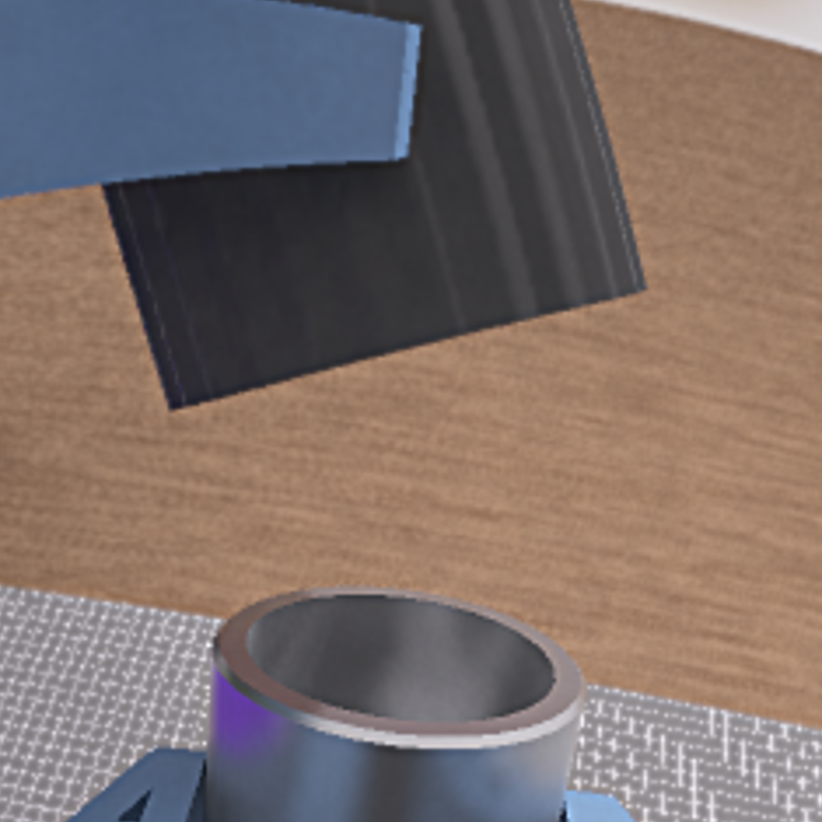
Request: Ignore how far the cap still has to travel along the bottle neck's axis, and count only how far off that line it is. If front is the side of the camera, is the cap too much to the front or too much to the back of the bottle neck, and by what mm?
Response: Too much to the back, 3.0 mm.
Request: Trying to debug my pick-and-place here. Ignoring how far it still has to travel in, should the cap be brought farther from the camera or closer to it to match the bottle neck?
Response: Closer
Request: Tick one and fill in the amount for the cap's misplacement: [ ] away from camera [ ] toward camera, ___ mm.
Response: Away from camera, 3.0 mm
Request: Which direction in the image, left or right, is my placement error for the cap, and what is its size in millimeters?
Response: Left, 2.7 mm
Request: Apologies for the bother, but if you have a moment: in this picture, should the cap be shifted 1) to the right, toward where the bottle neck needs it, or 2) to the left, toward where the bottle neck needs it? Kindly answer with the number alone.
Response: 1
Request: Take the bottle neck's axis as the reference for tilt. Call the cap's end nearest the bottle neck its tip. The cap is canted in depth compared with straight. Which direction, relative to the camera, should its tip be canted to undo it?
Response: Away from the camera
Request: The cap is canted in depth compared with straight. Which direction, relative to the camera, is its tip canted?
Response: Toward the camera
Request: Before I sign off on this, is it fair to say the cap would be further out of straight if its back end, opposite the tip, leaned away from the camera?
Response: Yes
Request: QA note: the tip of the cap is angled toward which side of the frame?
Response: Right
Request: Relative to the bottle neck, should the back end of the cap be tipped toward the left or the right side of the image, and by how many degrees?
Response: Toward the right side, 22 degrees
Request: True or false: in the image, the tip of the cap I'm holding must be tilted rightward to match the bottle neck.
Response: False
